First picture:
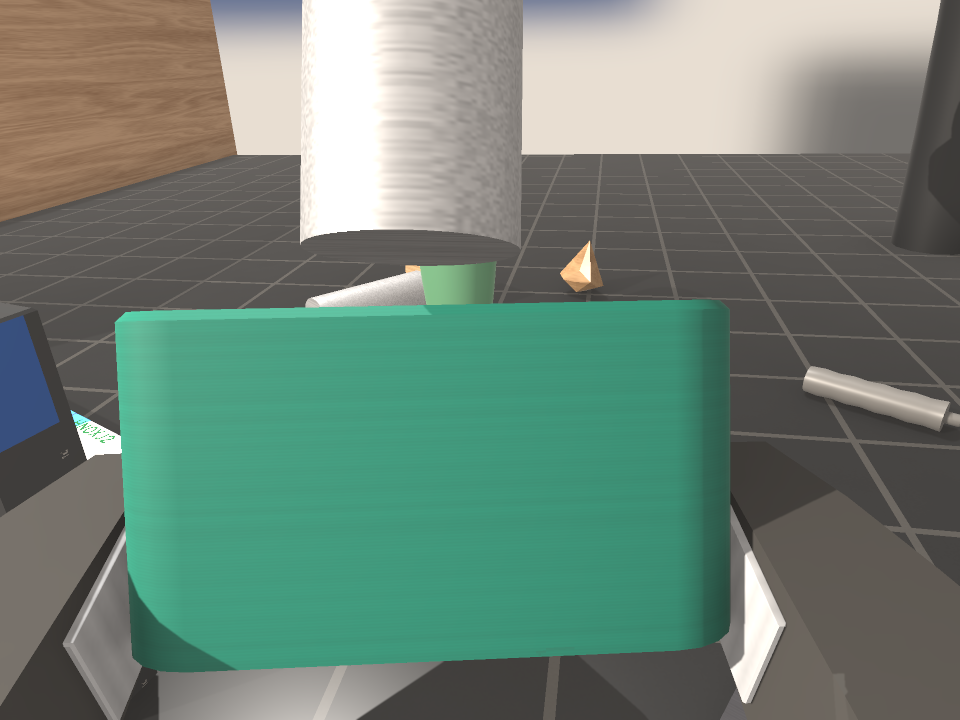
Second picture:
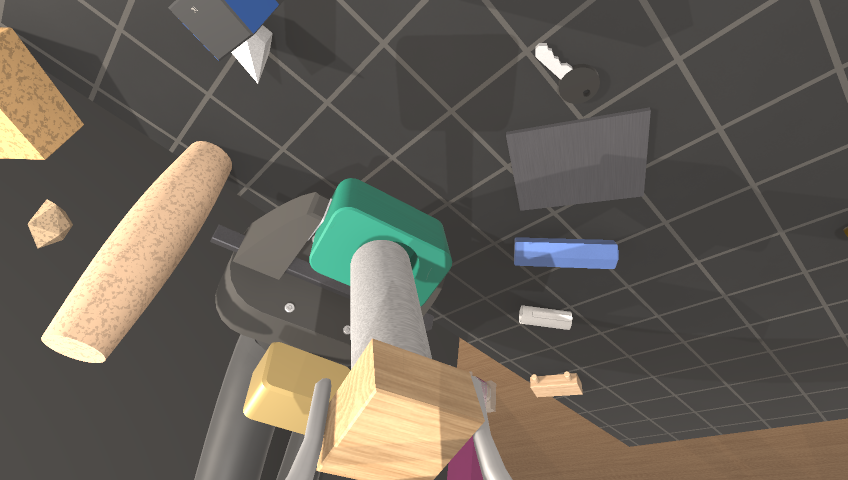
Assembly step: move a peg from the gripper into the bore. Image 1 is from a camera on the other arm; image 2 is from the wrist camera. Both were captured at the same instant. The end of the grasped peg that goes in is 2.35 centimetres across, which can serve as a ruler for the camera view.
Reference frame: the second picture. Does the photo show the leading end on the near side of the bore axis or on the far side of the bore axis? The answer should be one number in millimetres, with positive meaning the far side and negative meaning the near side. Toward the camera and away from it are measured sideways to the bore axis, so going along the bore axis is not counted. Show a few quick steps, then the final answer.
The second picture: leading end at (380, 265), bore at (390, 265)
The first picture: leading end at (412, 250), bore at (468, 308)
Let g be the gap along the axis, d the offset away from the second picture's camera, and s the offset to the right in the second picture
s ≈ -4.1 mm
In the second picture it looks -0.3 mm out along the axis: 0.55 g + 0.83 d + 0.02 s = -0.3
In the first picture it looks 6.4 mm out along the axis: 1.0 g + 0.02 d - 0.01 s = 6.4
Solving: g = 6.4 mm, d = -4.5 mm
Final answer: -4.5

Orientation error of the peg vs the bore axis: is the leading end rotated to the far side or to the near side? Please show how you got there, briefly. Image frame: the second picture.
Leading end at (380, 265)
50 mm back along its center line: (390, 354)
If it were straight, that would be at (381, 358)
The difference has a component of 3.3 px to the near side
At about 2.43 px/mm, that's 3.3 / 2.43 = 1.4 mm
Its tail end leans asin(1.4 / 50) = 2° that way, so its leading end points to the far side
Final answer: Far side

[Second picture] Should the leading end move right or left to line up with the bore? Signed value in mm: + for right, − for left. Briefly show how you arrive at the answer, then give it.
Leading end at (380, 265), bore at (390, 265)
Gap along the axis ≈ 6.5 mm
Pushed straight in, it lands at (380, 257)
Its miss has a component of 10.1 px left
Scale that way ≈ 2.44 px/mm
Offset = 10.1 / 2.44 = 4.1 mm
Final answer: 4.1

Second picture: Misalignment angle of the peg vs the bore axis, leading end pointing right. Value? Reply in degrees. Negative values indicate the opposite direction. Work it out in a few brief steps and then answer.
Leading end at (380, 265)
50 mm back along its center line: (390, 354)
If it were straight, that would be at (381, 358)
The difference has a component of 9.2 px right
At about 3.36 px/mm, that's 9.2 / 3.36 = 2.7 mm
Its tail end leans asin(2.7 / 50) = 3° that way, so its leading end points left
Final answer: -3
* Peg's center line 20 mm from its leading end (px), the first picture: (414, 66)
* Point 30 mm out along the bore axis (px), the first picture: (461, 20)
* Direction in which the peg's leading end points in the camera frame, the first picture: [-0.01, 1.00, 0.00]
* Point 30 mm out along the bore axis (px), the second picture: (393, 312)
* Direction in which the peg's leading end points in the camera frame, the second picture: [-0.15, -0.49, 0.86]
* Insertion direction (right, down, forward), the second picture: [-0.10, -0.51, 0.85]
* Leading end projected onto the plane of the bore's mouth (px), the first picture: (413, 310)
